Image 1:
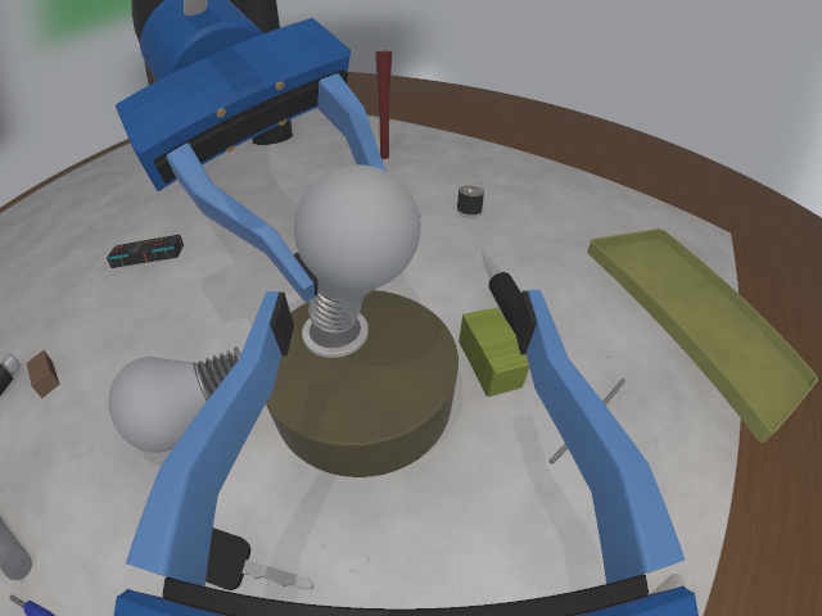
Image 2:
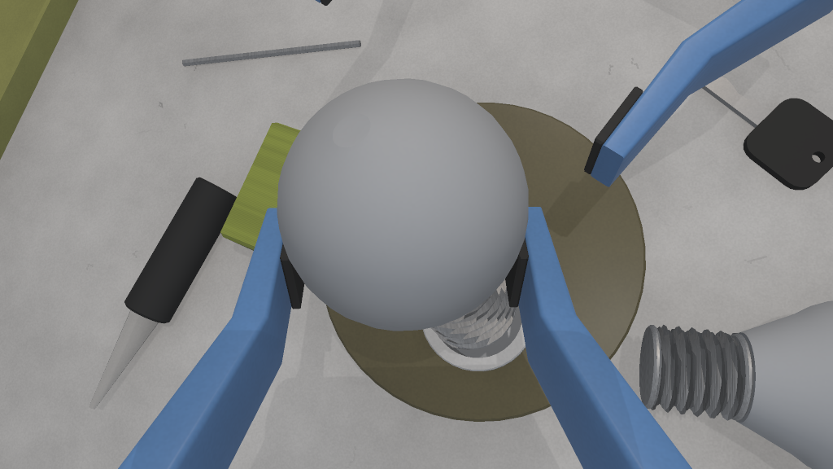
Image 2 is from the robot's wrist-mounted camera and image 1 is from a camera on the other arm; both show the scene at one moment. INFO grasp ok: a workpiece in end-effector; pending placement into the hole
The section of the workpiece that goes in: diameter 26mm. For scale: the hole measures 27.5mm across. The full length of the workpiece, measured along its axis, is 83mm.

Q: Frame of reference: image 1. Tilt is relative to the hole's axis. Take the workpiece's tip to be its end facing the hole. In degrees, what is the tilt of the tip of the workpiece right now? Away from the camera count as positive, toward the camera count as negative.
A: +11°
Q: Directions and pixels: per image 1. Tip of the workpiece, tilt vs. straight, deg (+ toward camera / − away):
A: -11°
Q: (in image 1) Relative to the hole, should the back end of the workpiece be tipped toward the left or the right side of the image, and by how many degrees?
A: Toward the left side, 15 degrees
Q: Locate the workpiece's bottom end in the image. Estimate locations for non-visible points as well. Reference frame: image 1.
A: (332, 314)
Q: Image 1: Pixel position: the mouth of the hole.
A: (334, 328)
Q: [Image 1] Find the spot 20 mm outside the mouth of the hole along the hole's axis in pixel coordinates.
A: (330, 300)
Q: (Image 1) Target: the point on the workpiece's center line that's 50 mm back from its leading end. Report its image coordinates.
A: (353, 240)
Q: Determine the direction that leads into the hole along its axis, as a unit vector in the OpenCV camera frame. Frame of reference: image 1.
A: [-0.02, 0.74, 0.67]
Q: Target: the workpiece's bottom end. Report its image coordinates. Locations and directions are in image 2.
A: (473, 308)
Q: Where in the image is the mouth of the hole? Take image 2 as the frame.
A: (476, 311)
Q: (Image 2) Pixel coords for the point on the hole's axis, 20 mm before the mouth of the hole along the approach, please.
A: (470, 304)
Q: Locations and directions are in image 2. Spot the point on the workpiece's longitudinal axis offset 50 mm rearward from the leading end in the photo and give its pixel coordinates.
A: (414, 222)
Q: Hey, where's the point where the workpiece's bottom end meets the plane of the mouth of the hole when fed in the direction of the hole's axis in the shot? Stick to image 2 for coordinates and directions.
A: (477, 312)
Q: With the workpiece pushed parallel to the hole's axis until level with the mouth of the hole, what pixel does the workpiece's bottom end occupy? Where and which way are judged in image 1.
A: (334, 328)
